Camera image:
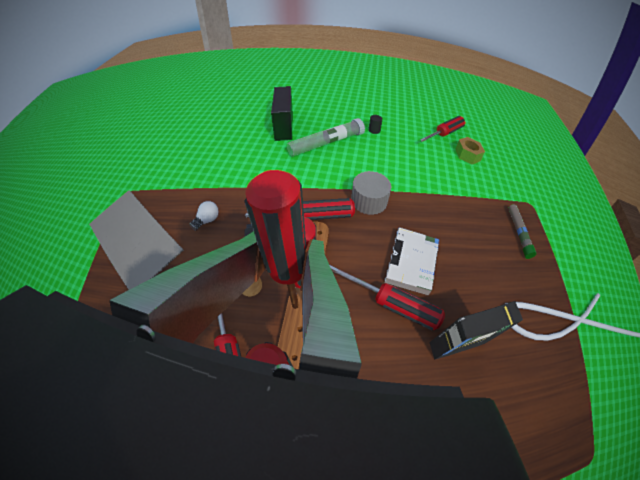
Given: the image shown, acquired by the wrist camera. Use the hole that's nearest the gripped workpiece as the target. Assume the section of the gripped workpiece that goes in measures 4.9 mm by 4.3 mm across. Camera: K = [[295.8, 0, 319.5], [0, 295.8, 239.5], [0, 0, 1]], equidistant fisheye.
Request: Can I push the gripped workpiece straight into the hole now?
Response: Yes. It's lined up and straight, so guide it straight in.
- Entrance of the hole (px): [300, 329]
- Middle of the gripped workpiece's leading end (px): [295, 306]
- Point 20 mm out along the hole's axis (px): [298, 322]

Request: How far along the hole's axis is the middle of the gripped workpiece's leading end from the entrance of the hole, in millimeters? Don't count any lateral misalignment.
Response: Can't tell exactly at this size: about 44 to 71 mm. A closer look would help.
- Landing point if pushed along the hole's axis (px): [300, 329]
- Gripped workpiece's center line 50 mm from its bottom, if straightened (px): [289, 273]
